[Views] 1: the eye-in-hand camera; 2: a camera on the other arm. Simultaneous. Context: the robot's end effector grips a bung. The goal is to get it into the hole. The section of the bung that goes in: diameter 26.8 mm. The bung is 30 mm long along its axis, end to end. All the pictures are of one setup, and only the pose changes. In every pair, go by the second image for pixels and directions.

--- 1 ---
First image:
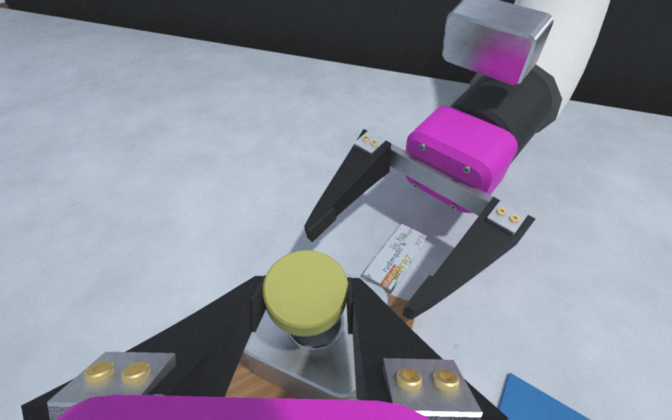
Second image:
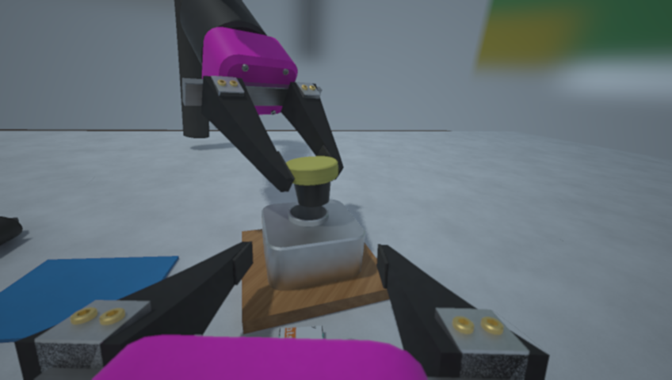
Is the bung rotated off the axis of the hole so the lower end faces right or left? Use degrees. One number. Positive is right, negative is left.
5
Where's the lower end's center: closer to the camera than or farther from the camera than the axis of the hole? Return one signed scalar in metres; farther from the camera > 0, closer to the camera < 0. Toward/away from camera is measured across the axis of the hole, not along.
0.0023
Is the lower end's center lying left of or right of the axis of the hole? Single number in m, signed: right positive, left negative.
0.0036
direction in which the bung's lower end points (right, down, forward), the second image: [0.04, 0.94, 0.35]

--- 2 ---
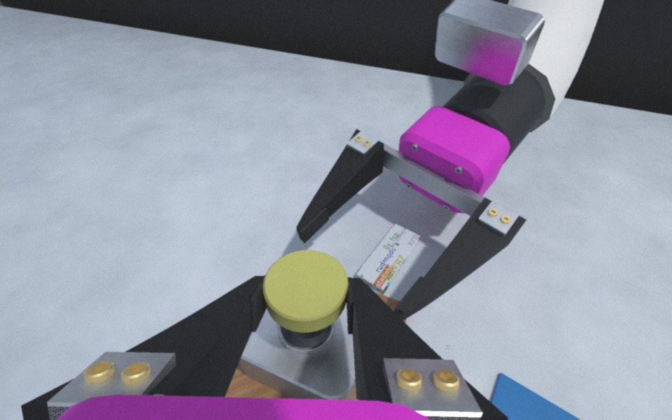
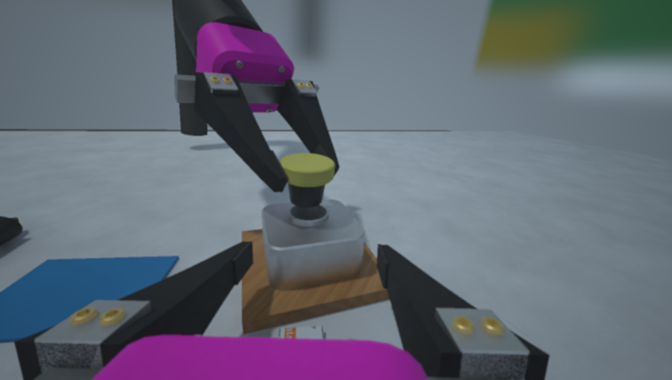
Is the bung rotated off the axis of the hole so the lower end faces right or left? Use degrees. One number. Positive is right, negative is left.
-1
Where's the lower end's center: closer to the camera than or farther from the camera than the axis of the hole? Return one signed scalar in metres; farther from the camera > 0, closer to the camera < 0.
0.0002
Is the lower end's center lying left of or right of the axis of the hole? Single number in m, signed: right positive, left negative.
-0.0019
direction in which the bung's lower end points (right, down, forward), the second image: [-0.08, 0.90, 0.43]

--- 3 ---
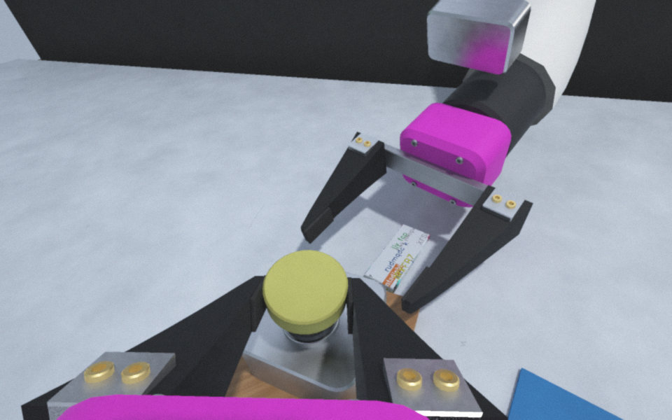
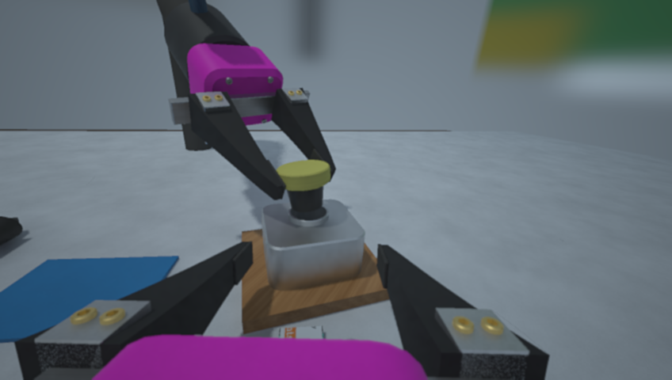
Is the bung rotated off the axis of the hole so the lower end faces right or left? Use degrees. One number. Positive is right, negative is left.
7
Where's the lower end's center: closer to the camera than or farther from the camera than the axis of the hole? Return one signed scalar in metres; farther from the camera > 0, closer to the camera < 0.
0.0015
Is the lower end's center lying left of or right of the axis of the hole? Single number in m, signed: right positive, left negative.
-0.0012
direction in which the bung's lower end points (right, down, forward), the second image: [0.06, 0.93, 0.37]
